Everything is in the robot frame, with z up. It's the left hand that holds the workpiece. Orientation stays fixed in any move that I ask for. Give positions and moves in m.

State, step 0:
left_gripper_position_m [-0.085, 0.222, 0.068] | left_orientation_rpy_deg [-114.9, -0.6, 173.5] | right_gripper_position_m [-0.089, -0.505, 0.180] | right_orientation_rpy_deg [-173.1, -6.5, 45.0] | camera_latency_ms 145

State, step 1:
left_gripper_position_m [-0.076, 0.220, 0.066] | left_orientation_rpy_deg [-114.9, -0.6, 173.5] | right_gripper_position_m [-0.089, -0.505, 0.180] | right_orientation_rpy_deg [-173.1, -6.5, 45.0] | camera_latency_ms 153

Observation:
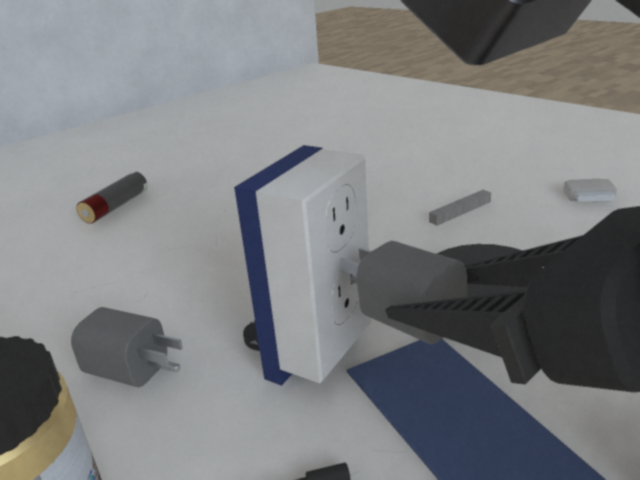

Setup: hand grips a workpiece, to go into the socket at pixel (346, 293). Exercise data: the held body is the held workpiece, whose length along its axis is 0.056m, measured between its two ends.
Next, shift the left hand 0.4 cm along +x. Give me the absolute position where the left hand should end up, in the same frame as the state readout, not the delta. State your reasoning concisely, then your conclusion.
Now at [-0.076, 0.220, 0.066]
Move by [0.004, 0.000, 0.000]
x: -0.076 + 0.004 = -0.072
y: 0.220 + 0.000 = 0.220
z: 0.066 + 0.000 = 0.066
So: [-0.072, 0.220, 0.066]
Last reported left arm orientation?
[-114.9, -0.6, 173.5]
